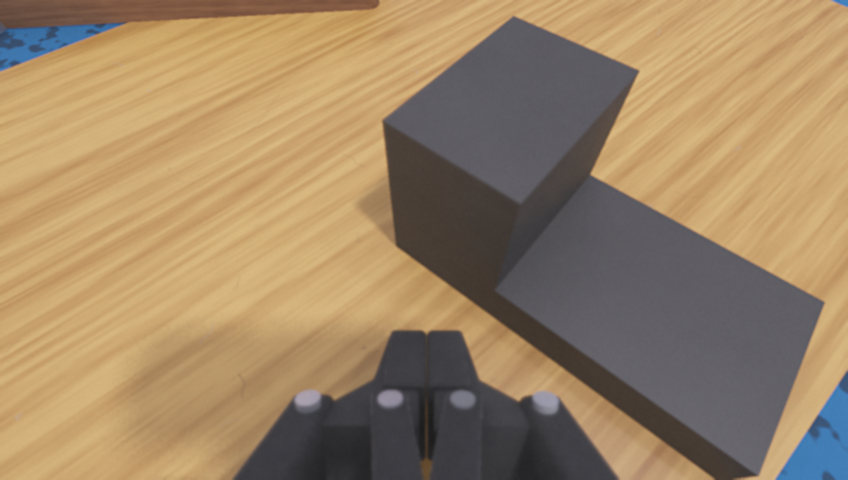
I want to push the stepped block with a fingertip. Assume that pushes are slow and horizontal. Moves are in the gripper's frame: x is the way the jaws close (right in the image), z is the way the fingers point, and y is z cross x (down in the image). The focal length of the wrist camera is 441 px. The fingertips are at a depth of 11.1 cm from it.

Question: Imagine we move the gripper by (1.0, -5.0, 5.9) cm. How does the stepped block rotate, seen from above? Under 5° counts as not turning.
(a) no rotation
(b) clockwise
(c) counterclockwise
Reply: b

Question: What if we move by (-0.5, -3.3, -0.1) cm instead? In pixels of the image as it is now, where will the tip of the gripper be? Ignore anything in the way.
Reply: (404, 238)

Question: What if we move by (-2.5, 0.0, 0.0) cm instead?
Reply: (329, 363)
